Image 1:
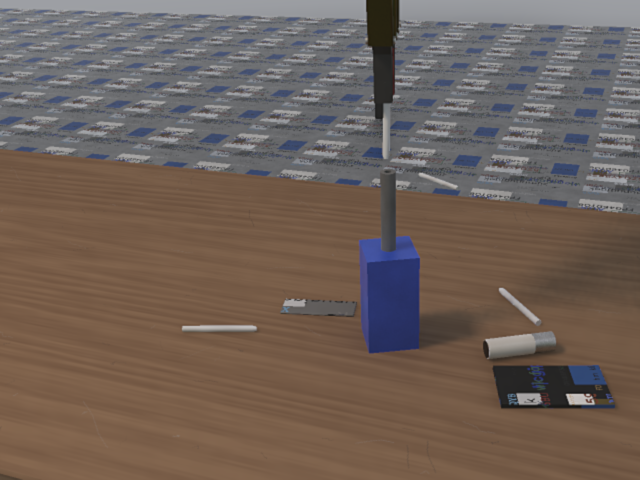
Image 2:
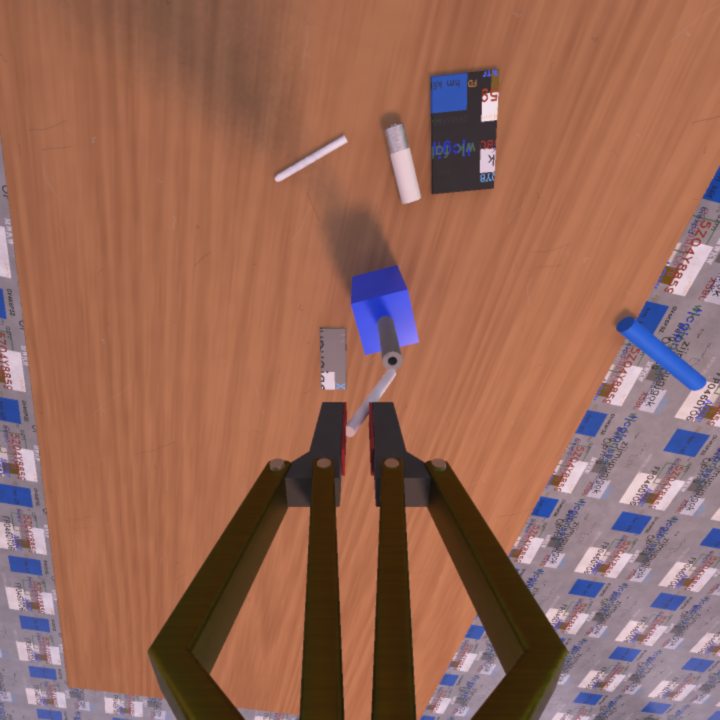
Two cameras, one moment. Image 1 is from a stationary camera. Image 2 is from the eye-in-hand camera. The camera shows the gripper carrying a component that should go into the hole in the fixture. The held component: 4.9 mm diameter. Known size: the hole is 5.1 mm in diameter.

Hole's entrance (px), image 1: [387, 171]
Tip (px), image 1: [385, 159]
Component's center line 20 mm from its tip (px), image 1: [386, 129]
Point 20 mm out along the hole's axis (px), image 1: [387, 143]
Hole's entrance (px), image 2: [392, 361]
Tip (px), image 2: [392, 370]
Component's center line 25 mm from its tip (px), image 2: [376, 393]
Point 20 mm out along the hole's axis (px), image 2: [395, 378]
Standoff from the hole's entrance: 9.0 mm
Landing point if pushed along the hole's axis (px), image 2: [391, 363]
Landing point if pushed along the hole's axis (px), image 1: [386, 171]

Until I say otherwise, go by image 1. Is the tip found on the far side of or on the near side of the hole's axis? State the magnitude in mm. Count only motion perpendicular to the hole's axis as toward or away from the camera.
Far side, 0.5 mm

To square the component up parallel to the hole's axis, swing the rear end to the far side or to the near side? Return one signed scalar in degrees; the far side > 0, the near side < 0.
-22

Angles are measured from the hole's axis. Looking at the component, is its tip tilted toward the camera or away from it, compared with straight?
toward

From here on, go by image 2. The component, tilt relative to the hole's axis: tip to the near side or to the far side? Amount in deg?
Far side, 4 degrees

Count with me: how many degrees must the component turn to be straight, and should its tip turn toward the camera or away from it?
4 degrees, toward the camera.

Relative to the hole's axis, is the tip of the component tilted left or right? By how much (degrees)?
Right, 21 degrees

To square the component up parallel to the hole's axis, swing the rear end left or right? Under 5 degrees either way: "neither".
Right
